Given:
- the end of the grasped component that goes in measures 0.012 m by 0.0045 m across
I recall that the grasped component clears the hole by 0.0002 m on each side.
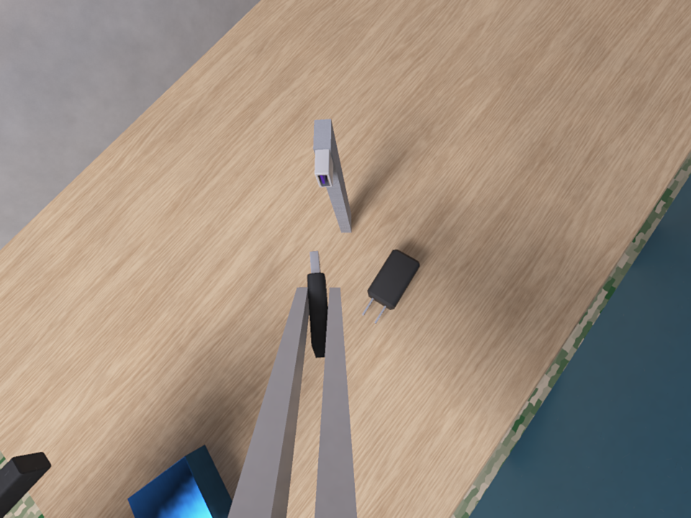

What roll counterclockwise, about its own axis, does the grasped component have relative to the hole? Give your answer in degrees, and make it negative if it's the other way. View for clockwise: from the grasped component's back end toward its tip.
-6
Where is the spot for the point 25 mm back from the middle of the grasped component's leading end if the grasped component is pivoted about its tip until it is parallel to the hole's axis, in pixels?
(313, 301)
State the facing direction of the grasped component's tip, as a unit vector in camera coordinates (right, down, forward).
[-0.10, -0.96, 0.27]
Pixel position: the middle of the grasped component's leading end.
(314, 254)
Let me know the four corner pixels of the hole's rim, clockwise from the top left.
(317, 175), (326, 174), (329, 185), (321, 186)
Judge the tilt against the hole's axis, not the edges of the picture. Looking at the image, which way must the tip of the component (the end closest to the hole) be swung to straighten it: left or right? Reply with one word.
right
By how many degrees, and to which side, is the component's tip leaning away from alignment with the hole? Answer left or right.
6 degrees, left
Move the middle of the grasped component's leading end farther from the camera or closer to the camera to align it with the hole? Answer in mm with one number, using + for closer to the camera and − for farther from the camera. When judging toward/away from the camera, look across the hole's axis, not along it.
-1.0
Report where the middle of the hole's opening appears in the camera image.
(324, 180)
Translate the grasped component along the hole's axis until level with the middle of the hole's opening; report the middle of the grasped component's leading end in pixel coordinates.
(317, 179)
